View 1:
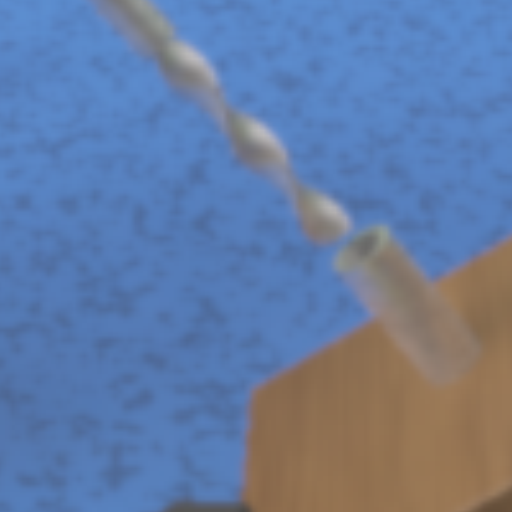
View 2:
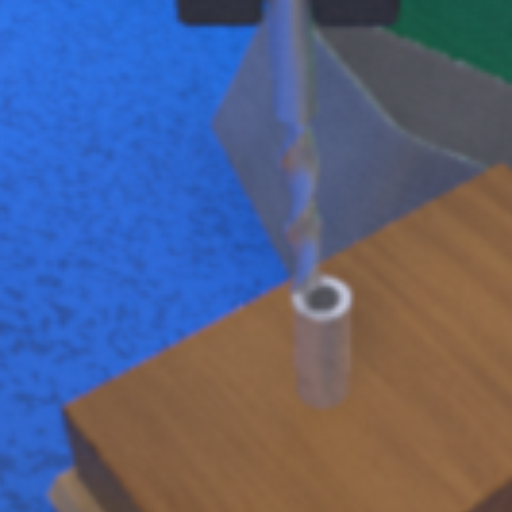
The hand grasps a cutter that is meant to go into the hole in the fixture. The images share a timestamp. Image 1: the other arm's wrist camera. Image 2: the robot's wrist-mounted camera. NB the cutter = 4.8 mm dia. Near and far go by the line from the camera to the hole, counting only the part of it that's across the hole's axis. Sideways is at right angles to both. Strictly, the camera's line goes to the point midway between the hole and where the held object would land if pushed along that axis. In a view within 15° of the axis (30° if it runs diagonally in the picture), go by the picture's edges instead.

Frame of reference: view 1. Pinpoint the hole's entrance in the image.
[361, 248]
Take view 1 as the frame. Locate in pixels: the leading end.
[335, 235]
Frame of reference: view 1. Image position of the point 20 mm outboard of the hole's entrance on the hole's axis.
[255, 119]
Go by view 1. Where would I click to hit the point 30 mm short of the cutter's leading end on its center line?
[162, 47]
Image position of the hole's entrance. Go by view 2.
[321, 297]
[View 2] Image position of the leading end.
[306, 286]
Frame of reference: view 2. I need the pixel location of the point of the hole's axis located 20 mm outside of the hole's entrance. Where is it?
[321, 186]
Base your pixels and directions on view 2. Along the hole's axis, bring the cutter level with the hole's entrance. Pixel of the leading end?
[306, 299]
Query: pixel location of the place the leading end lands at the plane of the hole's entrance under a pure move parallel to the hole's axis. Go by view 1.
[348, 251]
